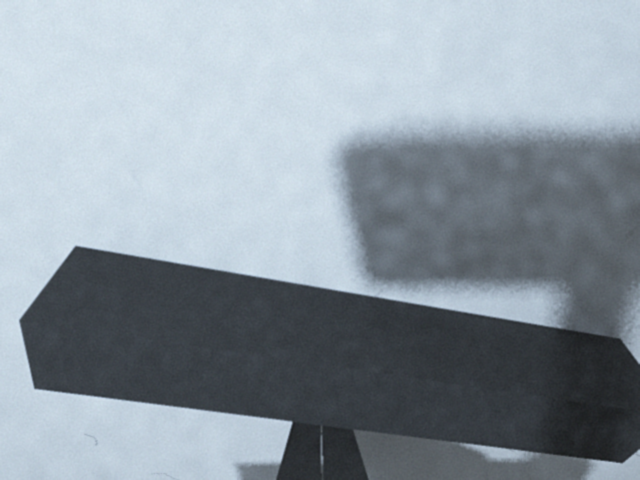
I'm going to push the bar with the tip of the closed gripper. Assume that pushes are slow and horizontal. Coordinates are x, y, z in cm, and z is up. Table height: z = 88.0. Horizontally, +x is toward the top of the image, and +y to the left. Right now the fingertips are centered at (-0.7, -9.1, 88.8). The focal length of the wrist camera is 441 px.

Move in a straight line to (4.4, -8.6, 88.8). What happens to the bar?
It slides, and turns clockwise by about 20° (seen from above).
